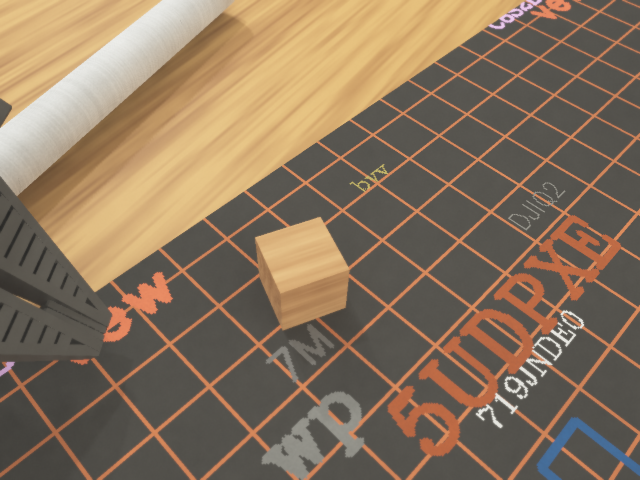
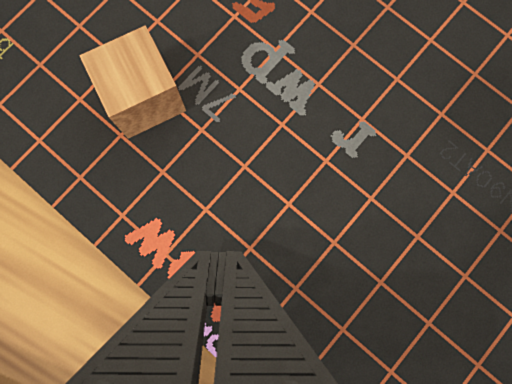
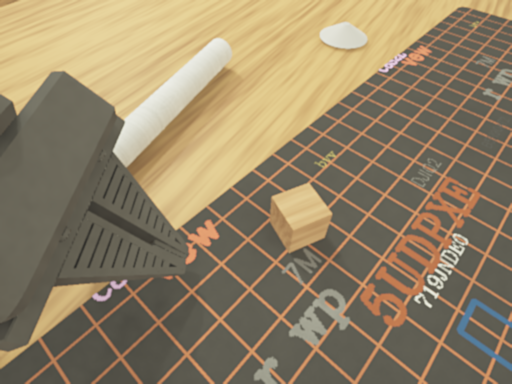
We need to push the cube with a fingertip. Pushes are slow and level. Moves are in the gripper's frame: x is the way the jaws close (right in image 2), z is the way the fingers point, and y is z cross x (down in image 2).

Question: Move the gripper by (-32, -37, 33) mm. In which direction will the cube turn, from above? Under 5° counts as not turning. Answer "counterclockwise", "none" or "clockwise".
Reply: clockwise

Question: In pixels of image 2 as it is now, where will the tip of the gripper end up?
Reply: (120, 96)

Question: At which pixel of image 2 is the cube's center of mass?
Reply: (136, 85)
